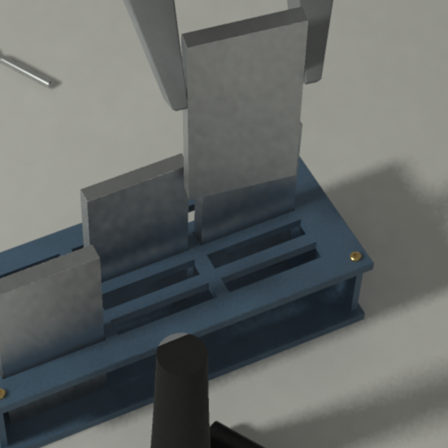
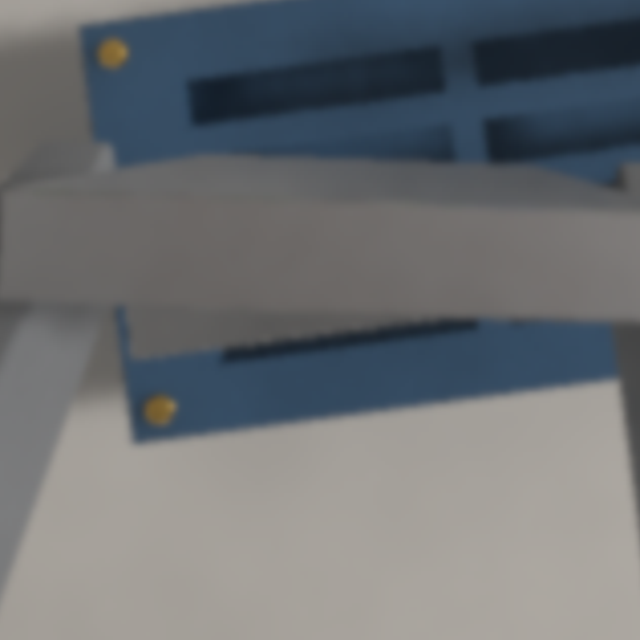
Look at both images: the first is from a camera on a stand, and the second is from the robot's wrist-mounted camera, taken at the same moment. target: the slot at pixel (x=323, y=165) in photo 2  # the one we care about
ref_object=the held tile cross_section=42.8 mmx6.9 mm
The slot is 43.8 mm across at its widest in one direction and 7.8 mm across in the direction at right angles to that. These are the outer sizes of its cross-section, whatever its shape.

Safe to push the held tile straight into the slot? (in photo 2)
No. Swing the held tile's back end 2° left and 3° down in the image, pivoting on its tip. Roll it 10° counterclockwise, as seen from its back end. Move the held tile 10.4 mm left and 1.4 mm down in the image. Then slide it straight in.
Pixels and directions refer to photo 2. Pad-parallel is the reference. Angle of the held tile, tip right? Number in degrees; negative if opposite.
-2
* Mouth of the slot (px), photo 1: [258, 243]
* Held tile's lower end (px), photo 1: [239, 181]
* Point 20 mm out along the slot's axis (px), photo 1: [260, 213]
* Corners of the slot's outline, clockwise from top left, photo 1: [206, 254], [301, 219], [310, 232], [214, 268]
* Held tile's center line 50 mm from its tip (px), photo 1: [242, 100]
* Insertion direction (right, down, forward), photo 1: [0.03, 0.61, 0.79]
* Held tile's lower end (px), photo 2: [370, 186]
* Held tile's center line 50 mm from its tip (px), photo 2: [361, 212]
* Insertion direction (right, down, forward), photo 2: [0.02, 0.02, 1.00]
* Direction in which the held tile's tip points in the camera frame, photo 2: [-0.02, 0.08, 1.00]
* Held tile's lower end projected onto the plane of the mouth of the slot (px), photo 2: [386, 156]
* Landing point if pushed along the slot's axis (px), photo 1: [235, 252]
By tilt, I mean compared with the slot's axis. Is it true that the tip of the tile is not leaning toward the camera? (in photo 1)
Yes
